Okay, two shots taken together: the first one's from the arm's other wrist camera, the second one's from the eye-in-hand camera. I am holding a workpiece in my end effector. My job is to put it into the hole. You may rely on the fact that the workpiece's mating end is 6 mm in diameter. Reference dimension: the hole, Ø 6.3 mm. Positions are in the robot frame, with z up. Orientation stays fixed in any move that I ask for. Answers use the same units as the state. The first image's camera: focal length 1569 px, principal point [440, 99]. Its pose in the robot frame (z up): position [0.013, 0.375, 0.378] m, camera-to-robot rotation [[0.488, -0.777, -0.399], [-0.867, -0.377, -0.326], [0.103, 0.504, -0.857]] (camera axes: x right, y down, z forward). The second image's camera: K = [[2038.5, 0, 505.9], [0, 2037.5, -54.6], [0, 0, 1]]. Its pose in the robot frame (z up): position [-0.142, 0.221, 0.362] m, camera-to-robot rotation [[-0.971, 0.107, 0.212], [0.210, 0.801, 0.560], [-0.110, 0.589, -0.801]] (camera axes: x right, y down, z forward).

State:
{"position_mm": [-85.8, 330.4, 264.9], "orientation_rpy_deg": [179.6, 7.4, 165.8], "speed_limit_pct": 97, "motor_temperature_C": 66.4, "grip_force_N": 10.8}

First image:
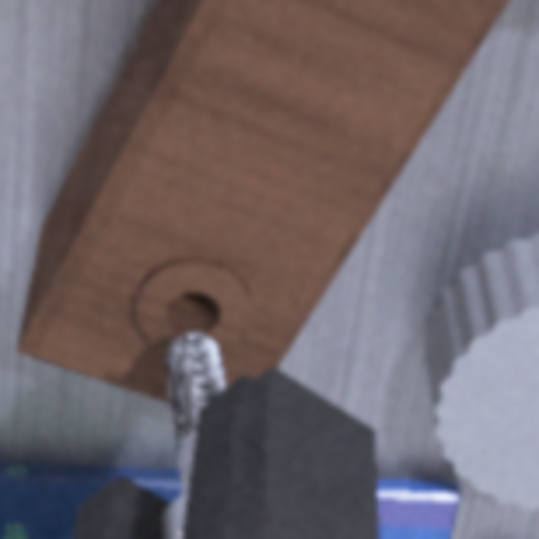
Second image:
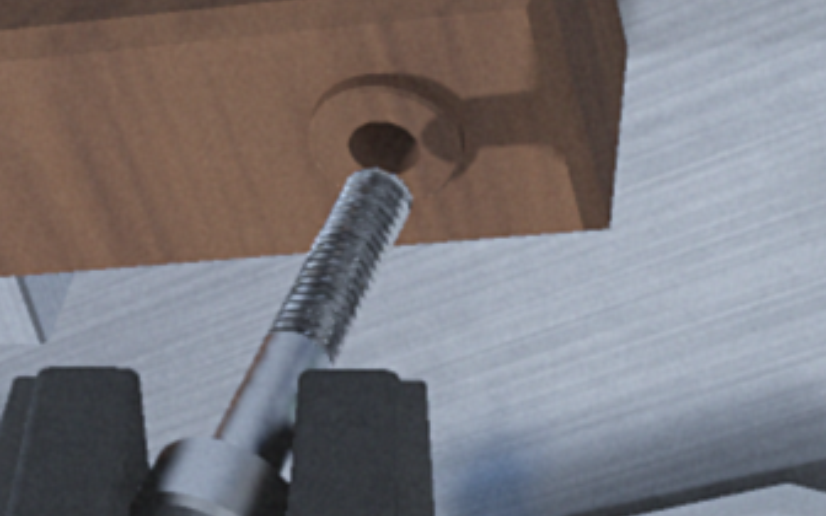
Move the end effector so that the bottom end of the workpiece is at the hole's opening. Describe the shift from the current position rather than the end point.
[0.8, 0.5, -6.2]
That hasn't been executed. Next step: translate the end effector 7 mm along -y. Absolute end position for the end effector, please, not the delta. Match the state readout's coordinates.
[-85.8, 323.4, 264.9]
